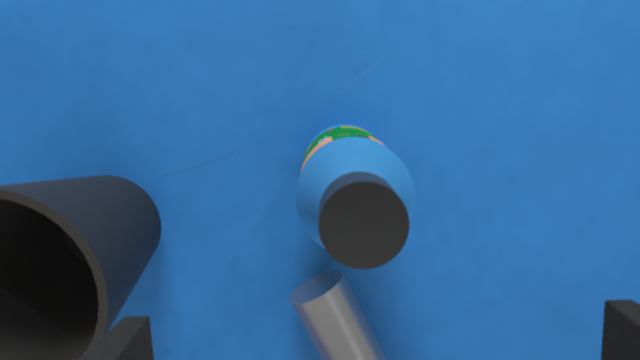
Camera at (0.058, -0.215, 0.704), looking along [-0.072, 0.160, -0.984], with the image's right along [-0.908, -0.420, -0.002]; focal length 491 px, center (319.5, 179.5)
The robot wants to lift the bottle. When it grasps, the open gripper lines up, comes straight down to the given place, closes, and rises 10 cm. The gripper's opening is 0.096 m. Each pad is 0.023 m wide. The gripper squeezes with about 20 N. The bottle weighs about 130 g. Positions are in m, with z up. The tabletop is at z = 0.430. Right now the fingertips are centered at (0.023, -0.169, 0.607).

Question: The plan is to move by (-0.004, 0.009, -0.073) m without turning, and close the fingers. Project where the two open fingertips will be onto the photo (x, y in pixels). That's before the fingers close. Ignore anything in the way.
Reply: (221, 280) and (484, 271)

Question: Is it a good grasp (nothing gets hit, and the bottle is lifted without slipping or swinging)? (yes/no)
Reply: no
